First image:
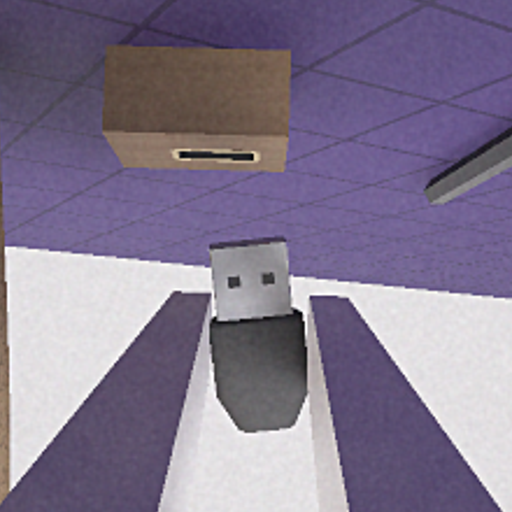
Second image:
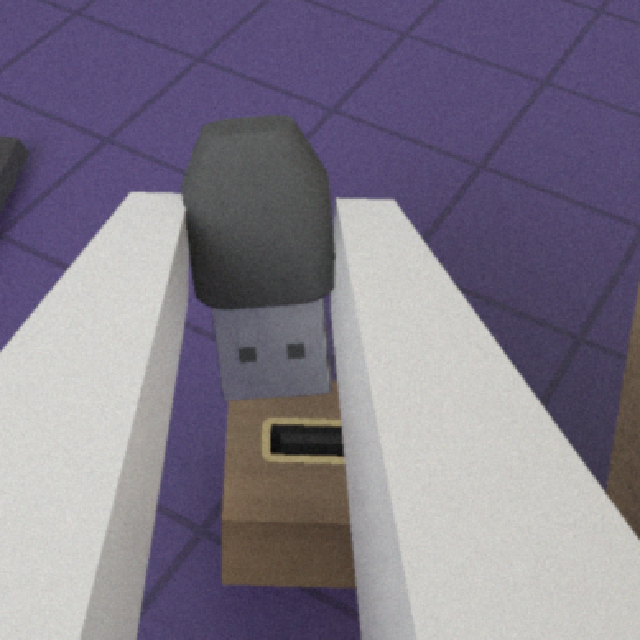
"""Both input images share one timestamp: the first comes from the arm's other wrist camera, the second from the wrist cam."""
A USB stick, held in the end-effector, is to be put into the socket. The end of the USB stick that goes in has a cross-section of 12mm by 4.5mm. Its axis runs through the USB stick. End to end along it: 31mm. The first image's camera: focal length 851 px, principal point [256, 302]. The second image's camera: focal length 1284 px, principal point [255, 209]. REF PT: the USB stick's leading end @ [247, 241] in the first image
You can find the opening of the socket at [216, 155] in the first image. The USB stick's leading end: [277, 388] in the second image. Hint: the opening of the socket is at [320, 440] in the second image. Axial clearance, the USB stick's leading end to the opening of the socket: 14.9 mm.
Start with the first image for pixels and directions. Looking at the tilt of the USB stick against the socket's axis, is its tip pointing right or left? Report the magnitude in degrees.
left, 8°
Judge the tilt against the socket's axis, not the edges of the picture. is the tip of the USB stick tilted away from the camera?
no
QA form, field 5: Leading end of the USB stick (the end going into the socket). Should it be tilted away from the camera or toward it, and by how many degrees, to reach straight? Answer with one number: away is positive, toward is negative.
20°
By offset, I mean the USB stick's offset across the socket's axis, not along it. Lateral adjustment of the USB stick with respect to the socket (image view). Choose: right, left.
Left
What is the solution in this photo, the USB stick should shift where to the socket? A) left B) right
A
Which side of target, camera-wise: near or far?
Near.
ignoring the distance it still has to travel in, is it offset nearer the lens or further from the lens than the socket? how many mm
nearer the lens, 4.8 mm
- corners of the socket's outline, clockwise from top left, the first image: [177, 150], [253, 152], [253, 160], [180, 158]
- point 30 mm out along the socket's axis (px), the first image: [209, 339]
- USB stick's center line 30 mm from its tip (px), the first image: [266, 420]
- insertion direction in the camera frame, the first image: [0.03, -1.00, 0.09]
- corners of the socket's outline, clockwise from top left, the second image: [270, 424], [369, 427], [371, 458], [269, 455]
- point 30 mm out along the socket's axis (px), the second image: [335, 263]
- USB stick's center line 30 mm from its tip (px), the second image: [248, 132]
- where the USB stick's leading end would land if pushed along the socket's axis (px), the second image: [273, 470]
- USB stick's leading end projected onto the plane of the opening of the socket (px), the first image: [250, 148]
